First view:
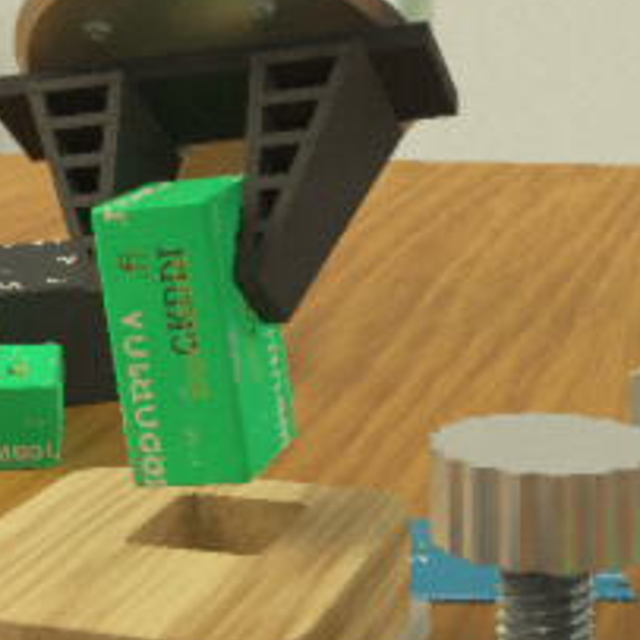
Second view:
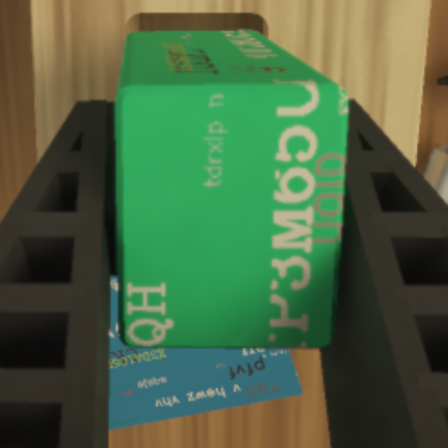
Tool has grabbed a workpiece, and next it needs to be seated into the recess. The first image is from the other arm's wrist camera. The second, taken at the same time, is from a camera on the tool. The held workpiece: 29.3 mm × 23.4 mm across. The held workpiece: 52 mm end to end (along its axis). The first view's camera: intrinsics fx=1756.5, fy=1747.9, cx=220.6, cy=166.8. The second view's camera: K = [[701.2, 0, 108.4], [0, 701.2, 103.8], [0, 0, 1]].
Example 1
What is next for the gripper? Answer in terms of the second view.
Swing the workpiece's tail end 7° to the left and 2° toward the bottom of the picture, pivoting on its tip. Then push it straight in.
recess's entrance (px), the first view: (218, 522)
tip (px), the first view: (217, 462)
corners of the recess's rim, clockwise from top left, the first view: (119, 543), (182, 492), (311, 503), (259, 557)
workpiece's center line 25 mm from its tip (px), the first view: (198, 333)
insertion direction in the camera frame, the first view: [0.02, 0.99, 0.11]
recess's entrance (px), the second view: (194, 97)
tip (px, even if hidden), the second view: (191, 113)
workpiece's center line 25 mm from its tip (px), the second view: (205, 152)
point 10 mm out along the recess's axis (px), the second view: (192, 111)
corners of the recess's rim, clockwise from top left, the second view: (124, 12), (269, 12), (263, 180), (126, 175)
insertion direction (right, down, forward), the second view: [0.16, -0.25, 0.96]
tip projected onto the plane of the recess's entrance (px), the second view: (194, 97)
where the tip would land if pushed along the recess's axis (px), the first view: (218, 522)
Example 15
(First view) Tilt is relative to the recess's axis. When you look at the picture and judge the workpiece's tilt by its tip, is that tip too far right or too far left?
The tip is too far right.
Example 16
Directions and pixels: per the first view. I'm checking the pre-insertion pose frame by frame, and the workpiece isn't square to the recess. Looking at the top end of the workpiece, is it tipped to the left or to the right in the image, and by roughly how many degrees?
To the left, about 7°
